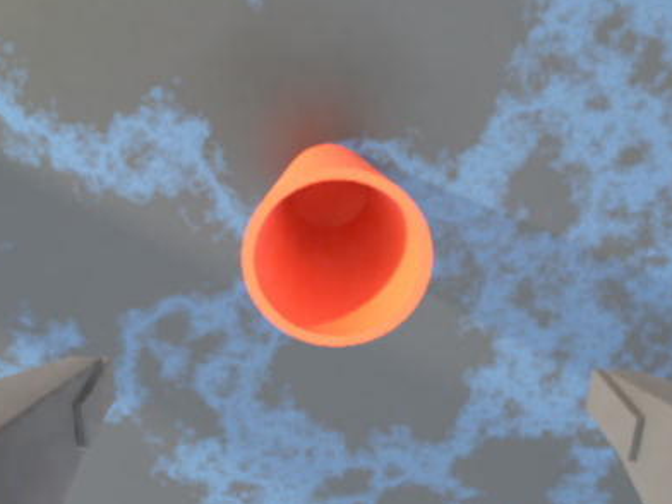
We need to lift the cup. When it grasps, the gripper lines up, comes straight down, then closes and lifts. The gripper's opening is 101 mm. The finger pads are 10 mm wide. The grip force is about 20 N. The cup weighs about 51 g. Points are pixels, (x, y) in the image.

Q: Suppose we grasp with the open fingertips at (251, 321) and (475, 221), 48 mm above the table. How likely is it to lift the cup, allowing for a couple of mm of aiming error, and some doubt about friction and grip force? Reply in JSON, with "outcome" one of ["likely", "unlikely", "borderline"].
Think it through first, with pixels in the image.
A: Way in: clear.
The fingers overlap it by 49 mm from their tips.
Width at the pads: 52 mm
Once gripped, the pads press on it about 20° from head-on.
Weight: about 51 g
Center of mass: (332, 217), 25 mm horizontally from the middle of where it's gripped
The pads can hold that.
Answer: {"outcome": "likely"}
